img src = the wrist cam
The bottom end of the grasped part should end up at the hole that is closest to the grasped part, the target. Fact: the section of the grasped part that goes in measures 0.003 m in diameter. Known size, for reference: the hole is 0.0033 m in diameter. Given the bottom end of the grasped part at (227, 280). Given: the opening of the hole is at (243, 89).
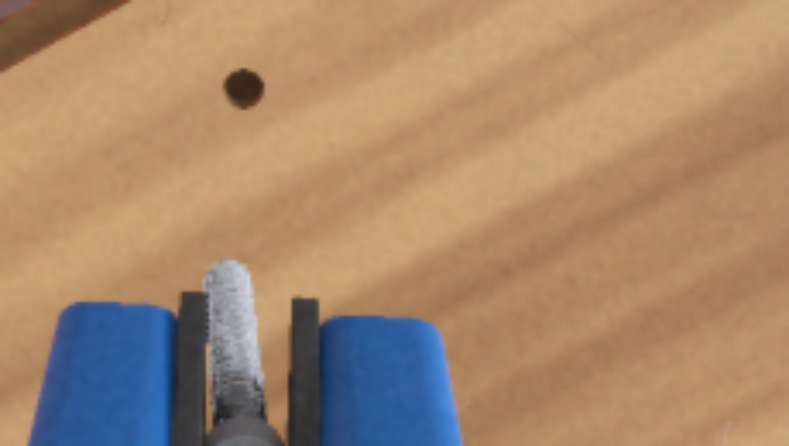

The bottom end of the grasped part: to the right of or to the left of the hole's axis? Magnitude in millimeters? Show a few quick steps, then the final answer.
Tip at (227, 280), hole at (243, 89)
Gap along the axis ≈ 42.5 mm
Pushed straight in, it lands at (225, 78)
Its miss has a component of 18.4 px to the left
Scale that way ≈ 12.61 px/mm
Offset = 18.4 / 12.61 = 1.5 mm
Answer: Left, 1.5 mm

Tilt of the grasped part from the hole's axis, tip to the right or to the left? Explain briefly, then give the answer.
Tip at (227, 280)
20 mm back along its center line: (240, 421)
If it were straight, that would be at (229, 419)
The difference has a component of 10.7 px to the right
At about 18.4 px/mm, that's 10.7 / 18.4 = 0.6 mm
Its back end leans asin(0.6 / 20) = 2° that way, so its tip points to the left
Answer: Left

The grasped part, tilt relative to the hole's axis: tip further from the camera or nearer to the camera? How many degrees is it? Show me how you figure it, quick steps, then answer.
If it were straight, the grasped part would be seen about 21° from end-on
It's seen about 22° from end-on
Its back end leans 22 - 21 = 1° further from the camera, so its tip points nearer to the camera
Answer: Nearer, 1 degree

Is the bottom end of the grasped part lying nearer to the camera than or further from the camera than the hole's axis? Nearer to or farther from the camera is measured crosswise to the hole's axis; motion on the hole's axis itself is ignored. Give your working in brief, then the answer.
Tip at (227, 280), hole at (243, 89)
Gap along the axis ≈ 42.5 mm
Pushed straight in, it lands at (225, 78)
Its miss has a component of 11.0 px nearer to the camera
Scale that way ≈ 12.23 px/mm
Offset = 11.0 / 12.23 = 0.9 mm
Answer: Nearer
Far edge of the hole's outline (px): (244, 109)
